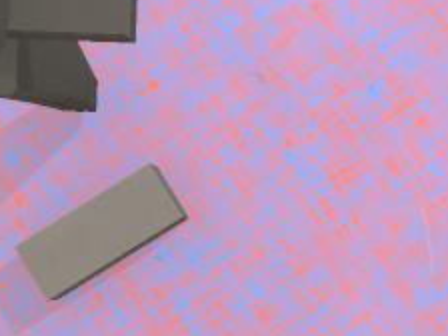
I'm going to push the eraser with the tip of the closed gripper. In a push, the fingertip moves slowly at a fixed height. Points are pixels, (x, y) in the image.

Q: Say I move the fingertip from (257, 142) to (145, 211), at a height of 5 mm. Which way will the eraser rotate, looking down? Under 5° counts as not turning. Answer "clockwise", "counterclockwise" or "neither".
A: neither
